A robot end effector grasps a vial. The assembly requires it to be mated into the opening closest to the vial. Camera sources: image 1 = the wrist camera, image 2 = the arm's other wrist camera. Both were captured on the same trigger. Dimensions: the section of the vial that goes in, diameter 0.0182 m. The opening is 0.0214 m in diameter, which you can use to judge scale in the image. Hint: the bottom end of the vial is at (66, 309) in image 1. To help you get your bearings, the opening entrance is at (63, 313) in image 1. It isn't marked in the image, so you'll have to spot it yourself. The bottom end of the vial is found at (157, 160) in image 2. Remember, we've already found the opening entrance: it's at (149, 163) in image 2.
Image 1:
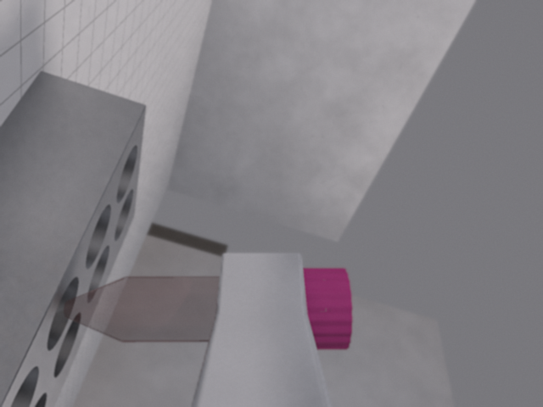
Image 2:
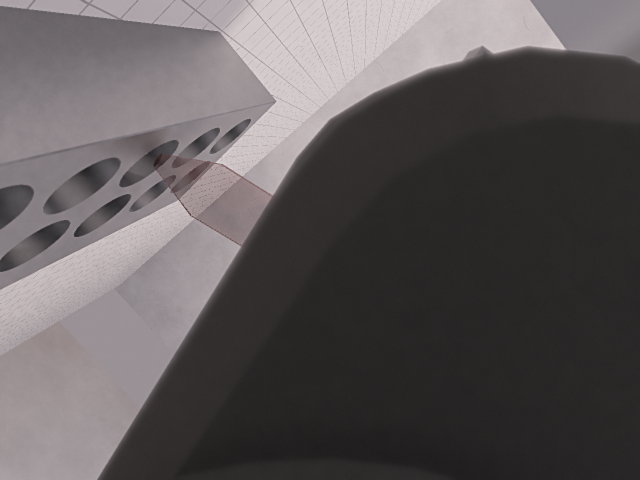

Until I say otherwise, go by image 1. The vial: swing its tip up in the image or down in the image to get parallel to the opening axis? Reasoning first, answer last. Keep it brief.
Tip at (66, 309)
50 mm back along its center line: (244, 308)
If it were straight, that would be at (236, 355)
The difference has a component of 45.4 px up in the image
At about 3.58 px/mm, that's 45.4 / 3.58 = 12.7 mm
Its tail end leans asin(12.7 / 50) = 15° that way, so its tip points down in the image
Final answer: Up
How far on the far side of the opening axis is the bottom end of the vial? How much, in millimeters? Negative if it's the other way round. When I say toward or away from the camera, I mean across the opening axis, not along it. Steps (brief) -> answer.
Image 1: tip at (66, 309), opening at (63, 313)
Image 2: tip at (157, 160), opening at (149, 163)
Let g be the gap along the axis, d the offset away from image 1's camera, and s the offset downward in image 1
s ≈ -1.3 mm
In image 1 it looks 0.4 mm out along the axis: 0.98 g + 0.19 d = 0.4
In image 2 it looks 2.4 mm across the axis (right is positive): -0.57 d - 0.82 s = 2.4
Solving: g = 0.9 mm, d = -2.3 mm
Final answer: -2.3
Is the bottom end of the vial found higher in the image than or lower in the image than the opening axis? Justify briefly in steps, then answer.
Tip at (66, 309), opening at (63, 313)
Gap along the axis ≈ 0.9 mm
Pushed straight in, it lands at (63, 308)
Its miss has a component of 4.7 px up in the image
Scale that way ≈ 3.72 px/mm
Offset = 4.7 / 3.72 = 1.3 mm
Final answer: Higher
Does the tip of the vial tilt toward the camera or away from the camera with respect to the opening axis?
Away
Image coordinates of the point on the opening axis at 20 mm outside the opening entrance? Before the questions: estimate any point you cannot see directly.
(132, 331)
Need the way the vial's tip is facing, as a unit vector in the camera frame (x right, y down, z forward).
[-1.00, 0.00, -0.02]
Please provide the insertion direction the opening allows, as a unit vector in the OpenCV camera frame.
[-0.95, -0.30, -0.12]
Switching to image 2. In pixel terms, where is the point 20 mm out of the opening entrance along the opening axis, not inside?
(195, 215)
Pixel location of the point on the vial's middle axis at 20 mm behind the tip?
(217, 196)
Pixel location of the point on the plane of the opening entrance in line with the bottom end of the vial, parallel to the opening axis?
(155, 157)
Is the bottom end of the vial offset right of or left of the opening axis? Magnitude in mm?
2.4 mm right
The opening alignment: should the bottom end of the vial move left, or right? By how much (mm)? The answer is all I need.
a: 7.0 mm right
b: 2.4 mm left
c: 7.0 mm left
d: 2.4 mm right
b
